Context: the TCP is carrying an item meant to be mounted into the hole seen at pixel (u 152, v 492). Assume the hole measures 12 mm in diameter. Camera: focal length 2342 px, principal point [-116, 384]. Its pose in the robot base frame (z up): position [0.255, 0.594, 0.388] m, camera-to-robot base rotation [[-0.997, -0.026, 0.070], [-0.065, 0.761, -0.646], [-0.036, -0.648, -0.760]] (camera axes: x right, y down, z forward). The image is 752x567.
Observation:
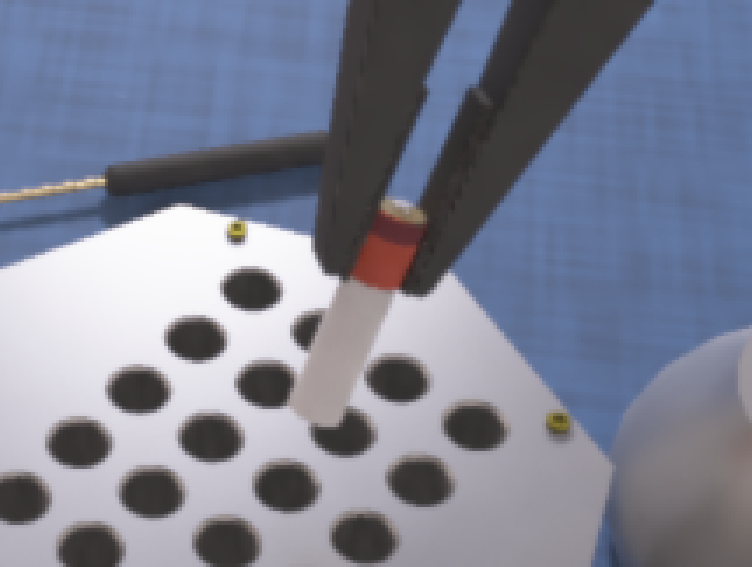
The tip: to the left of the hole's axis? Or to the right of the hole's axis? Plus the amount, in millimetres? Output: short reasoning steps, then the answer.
Tip at [313, 413], hole at [152, 492]
Gap along the axis ≈ 21.7 mm
Pushed straight in, it lands at [302, 483]
Its miss has a component of 147.9 px right
Scale that way ≈ 5.13 px/mm
Offset = 147.9 / 5.13 = 28.8 mm
So: Right, 28.8 mm

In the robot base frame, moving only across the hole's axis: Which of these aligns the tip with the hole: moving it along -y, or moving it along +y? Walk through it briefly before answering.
Move right ≈ -28.9 mm, along [-0.99, 0.12, 0.00]
Move to the far side ≈ -6.7 mm, along [-0.12, -0.99, 0.00]
y: -28.9 × 0.12 + -6.7 × -0.99 = 3.2 mm
So: +y

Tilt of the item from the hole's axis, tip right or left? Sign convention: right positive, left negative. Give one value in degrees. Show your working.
Tip at [313, 413]
30 mm back along its center line: [372, 276]
If it were straight, that would be at [330, 307]
The difference has a component of 40.2 px right
At about 5.58 px/mm, that's 40.2 / 5.58 = 7.2 mm
Its upper end leans asin(7.2 / 30) = 14° that way, so its tip points left
So: -14

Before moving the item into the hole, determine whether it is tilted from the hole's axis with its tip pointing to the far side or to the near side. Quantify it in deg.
Near side, 25°

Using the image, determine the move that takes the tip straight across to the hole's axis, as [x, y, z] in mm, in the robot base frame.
[29.5, 3.1, 0.0]

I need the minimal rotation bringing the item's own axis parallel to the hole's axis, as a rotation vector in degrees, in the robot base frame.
[-22, 17, 0]

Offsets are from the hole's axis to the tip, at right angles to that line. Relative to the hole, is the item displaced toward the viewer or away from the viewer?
Away from the viewer

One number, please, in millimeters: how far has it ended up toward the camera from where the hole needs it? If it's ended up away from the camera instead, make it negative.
-6.7 mm

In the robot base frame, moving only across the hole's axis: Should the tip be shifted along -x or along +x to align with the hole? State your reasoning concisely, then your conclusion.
Move right ≈ -28.9 mm, along [-0.99, 0.12, 0.00]
Move to the far side ≈ -6.7 mm, along [-0.12, -0.99, 0.00]
x: -28.9 × -0.99 + -6.7 × -0.12 = 29.4 mm
So: +x

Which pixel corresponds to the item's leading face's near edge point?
[315, 425]

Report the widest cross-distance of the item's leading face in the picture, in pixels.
54 px

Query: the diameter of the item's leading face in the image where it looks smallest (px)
21 px

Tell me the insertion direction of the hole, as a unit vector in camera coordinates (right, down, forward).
[0.04, 0.65, 0.76]

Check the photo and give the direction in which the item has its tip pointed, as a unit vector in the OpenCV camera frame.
[-0.28, 0.85, 0.45]

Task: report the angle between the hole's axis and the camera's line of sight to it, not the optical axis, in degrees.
38°

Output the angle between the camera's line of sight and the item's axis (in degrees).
66°

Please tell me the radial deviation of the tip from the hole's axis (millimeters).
29.6 mm
